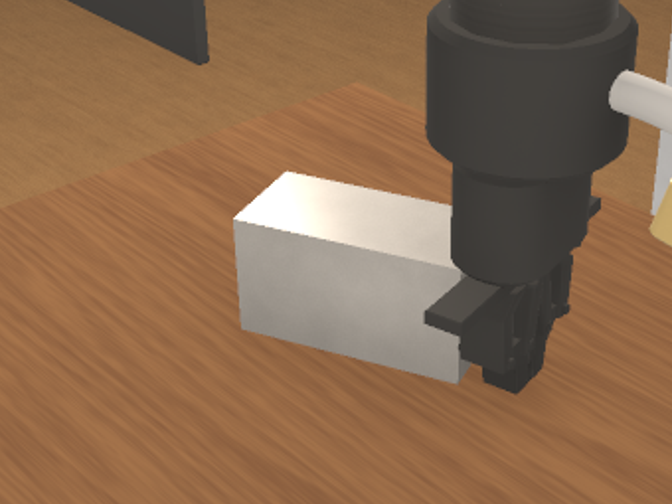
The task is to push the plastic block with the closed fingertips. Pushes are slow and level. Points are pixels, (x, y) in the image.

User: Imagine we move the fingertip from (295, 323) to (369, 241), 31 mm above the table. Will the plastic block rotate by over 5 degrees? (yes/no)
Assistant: yes
